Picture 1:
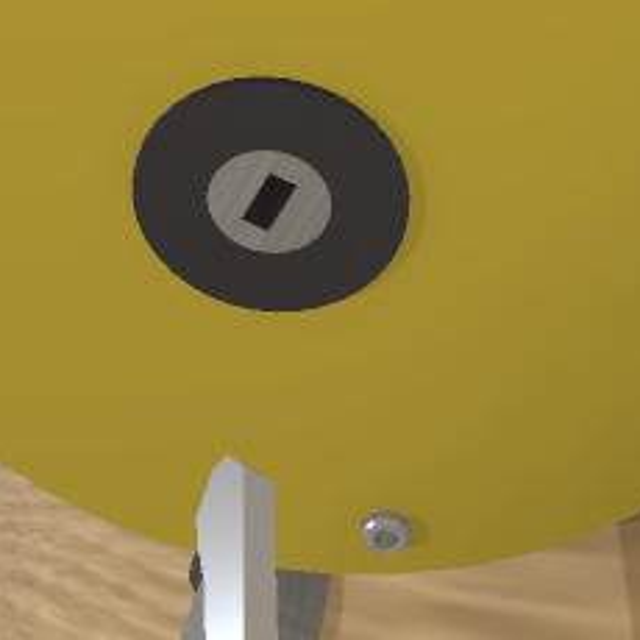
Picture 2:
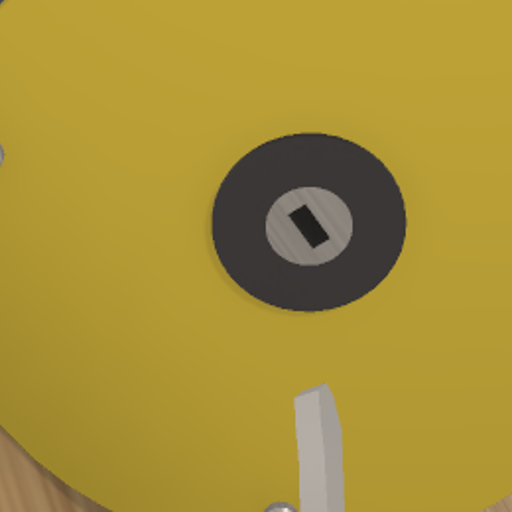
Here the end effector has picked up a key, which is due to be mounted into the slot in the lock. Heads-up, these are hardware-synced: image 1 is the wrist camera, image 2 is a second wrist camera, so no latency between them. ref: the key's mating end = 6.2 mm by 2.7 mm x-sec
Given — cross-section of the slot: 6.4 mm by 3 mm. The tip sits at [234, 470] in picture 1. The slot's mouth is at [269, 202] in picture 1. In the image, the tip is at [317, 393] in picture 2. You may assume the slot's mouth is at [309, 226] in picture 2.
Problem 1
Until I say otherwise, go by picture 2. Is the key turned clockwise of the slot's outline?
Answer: Yes.
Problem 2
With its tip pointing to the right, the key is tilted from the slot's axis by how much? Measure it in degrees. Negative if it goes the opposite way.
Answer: 2
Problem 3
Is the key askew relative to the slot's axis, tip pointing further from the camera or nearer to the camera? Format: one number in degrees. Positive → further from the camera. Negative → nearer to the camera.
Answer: -7
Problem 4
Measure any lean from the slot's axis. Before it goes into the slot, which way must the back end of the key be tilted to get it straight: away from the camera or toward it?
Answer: The back end must be tilted 7° toward the camera.
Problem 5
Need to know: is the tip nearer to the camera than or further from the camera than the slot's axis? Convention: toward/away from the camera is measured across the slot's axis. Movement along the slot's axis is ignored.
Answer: Further
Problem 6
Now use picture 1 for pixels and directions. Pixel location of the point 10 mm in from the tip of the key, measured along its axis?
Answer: [233, 576]
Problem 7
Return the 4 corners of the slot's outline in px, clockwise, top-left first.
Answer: [270, 172], [297, 185], [268, 231], [241, 219]
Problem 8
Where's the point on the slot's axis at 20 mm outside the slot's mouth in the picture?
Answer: [245, 341]
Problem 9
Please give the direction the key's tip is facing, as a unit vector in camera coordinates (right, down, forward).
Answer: [0.00, -0.41, 0.91]
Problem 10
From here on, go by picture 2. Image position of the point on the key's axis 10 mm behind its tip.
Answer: [318, 467]
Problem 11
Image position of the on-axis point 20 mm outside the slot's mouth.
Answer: [312, 305]
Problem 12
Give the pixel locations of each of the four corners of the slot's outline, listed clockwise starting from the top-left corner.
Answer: [287, 214], [305, 203], [330, 238], [312, 248]
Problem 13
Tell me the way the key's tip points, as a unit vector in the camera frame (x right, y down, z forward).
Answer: [0.00, -0.41, 0.91]
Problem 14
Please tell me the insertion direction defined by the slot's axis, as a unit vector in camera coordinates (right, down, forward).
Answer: [-0.02, -0.29, 0.96]
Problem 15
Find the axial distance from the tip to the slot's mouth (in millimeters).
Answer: 35 mm
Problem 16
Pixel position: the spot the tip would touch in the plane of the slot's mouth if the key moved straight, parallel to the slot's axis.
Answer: [310, 233]
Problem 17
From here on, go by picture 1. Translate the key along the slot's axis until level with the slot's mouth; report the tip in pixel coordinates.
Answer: [278, 196]
